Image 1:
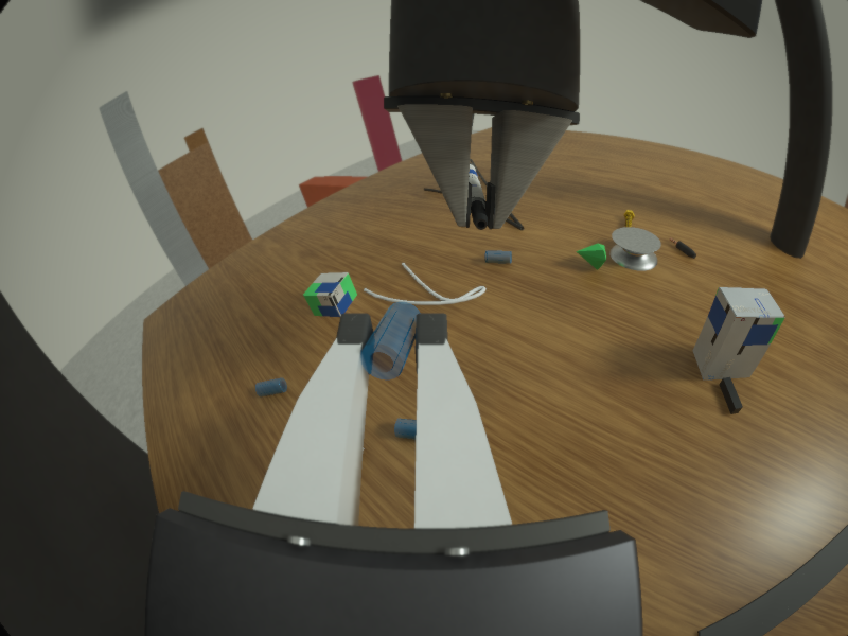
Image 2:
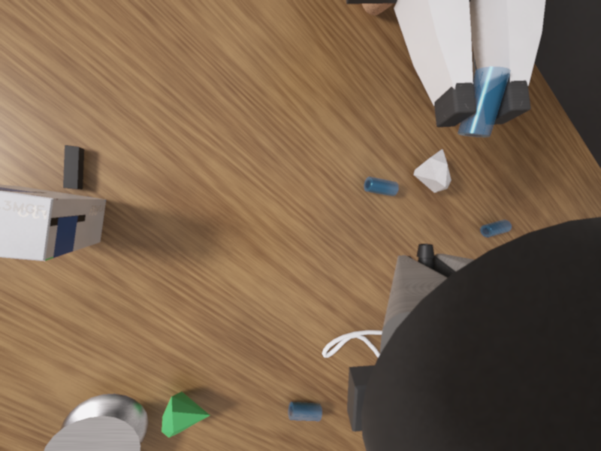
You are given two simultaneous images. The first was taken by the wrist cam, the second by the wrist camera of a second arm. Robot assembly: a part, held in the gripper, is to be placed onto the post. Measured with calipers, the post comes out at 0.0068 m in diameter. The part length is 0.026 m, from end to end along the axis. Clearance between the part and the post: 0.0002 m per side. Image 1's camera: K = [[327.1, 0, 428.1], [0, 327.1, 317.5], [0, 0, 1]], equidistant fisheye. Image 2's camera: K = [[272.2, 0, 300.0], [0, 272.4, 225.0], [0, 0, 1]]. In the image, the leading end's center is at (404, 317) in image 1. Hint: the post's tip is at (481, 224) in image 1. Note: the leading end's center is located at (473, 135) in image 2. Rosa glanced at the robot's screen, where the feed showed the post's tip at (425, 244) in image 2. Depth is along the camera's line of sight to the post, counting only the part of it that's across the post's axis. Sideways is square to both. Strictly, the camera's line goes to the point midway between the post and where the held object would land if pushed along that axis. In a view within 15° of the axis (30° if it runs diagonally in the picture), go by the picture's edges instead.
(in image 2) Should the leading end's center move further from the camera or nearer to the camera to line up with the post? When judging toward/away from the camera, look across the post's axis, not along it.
nearer

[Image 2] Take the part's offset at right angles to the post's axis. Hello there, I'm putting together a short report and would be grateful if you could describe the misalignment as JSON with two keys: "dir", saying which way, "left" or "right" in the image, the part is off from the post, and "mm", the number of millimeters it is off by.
{"dir": "right", "mm": 17.2}

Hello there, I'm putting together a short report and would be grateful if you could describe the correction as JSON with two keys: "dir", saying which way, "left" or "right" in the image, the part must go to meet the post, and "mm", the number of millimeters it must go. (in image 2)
{"dir": "left", "mm": 17.2}

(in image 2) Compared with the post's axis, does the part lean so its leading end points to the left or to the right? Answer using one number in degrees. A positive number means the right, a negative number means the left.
-14

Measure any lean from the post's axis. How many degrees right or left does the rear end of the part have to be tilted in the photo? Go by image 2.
14° left.

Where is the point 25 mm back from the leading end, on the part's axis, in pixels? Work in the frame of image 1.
(382, 360)

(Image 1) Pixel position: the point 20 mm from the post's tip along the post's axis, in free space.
(486, 246)

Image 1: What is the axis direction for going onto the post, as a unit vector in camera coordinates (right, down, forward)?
[0.04, -0.67, 0.74]

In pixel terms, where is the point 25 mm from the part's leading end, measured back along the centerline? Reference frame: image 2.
(491, 74)

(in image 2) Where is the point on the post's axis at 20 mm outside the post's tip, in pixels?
(426, 195)

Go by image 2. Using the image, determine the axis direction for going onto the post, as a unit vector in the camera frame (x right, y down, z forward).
[0.03, 1.00, 0.08]

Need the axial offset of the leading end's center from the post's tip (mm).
46.3 mm

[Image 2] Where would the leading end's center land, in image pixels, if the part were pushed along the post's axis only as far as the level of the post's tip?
(471, 237)

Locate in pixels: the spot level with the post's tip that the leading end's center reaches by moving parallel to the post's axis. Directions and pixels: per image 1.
(413, 250)
